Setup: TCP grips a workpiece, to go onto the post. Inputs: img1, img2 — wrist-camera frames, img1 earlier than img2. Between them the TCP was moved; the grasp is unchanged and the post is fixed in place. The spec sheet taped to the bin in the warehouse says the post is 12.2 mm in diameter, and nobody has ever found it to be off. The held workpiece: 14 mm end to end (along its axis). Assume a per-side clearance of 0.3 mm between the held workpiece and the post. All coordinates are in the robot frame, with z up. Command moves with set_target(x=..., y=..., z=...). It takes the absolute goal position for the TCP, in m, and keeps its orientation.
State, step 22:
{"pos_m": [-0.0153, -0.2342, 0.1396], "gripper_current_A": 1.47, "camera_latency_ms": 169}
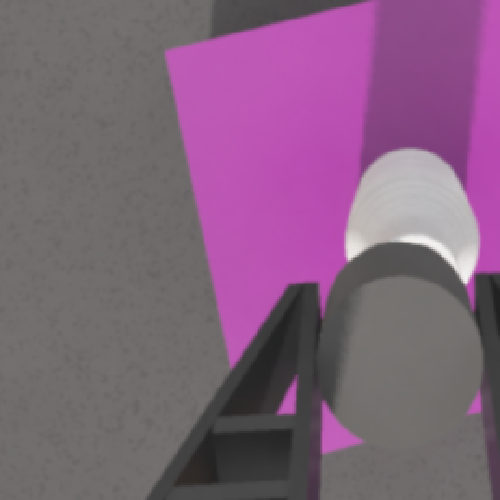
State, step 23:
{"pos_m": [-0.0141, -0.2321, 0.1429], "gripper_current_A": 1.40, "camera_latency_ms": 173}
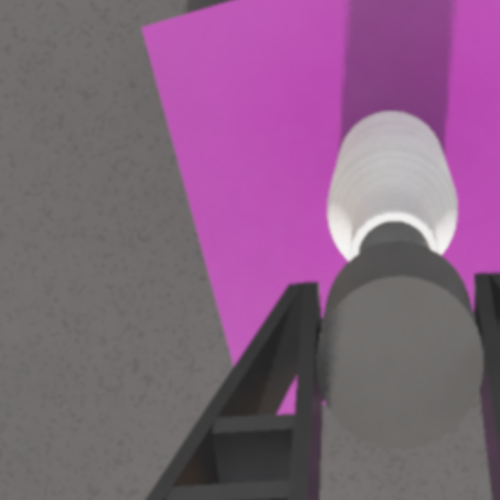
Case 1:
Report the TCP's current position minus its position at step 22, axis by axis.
[0.0012, 0.0021, 0.0033]
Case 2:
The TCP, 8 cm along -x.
set_target(x=-0.0941, y=-0.2321, z=0.1429)
